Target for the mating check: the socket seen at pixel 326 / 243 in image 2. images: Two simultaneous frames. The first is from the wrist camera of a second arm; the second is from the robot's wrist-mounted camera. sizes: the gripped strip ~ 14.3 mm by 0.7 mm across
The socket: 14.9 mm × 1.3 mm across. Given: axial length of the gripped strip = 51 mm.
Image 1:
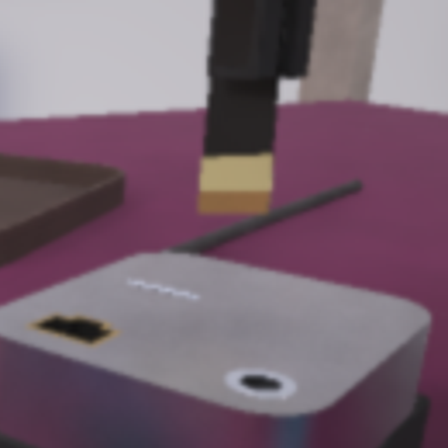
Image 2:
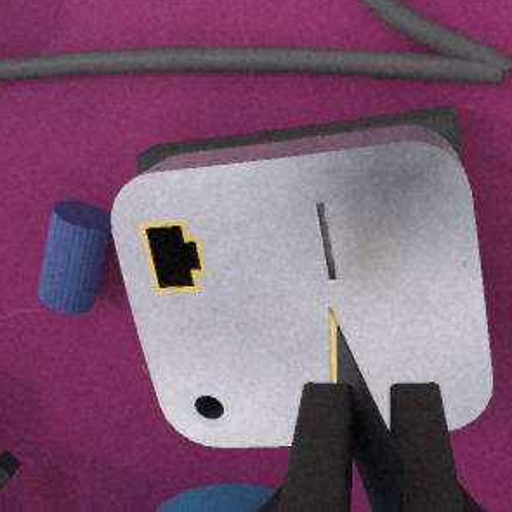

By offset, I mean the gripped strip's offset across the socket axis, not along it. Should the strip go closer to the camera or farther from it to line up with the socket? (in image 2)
Closer
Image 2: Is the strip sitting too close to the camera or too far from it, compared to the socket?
Too far
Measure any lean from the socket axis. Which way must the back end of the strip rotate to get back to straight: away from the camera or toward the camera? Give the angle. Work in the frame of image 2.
Away from the camera, 12.6°
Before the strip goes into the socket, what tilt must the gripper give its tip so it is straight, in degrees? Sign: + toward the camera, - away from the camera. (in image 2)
+12.6°
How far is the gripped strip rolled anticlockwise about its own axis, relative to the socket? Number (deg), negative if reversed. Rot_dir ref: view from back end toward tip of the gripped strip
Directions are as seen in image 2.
-8.5
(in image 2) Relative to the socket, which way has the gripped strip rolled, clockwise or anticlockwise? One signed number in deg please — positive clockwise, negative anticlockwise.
8.5
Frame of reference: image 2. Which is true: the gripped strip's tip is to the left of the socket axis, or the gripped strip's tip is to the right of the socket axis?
Right
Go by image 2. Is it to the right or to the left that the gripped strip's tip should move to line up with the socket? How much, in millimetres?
Left, 5.1 mm
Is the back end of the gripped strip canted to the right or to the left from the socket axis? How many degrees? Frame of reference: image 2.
Right, 9.6 degrees
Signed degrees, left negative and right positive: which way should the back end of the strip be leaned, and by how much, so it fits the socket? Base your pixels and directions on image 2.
-9.6°
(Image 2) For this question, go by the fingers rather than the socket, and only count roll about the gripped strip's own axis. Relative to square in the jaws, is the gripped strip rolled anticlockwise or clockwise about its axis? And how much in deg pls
Anticlockwise, 0.8 degrees
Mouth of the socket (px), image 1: (161, 289)
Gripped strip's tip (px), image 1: (232, 213)
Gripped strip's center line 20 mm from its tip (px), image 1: (241, 99)
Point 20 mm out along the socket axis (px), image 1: (170, 186)
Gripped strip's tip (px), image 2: (330, 349)
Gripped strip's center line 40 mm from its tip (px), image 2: (377, 469)
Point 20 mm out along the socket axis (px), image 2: (312, 287)
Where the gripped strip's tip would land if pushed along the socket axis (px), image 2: (339, 305)
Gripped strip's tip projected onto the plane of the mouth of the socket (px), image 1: (222, 303)
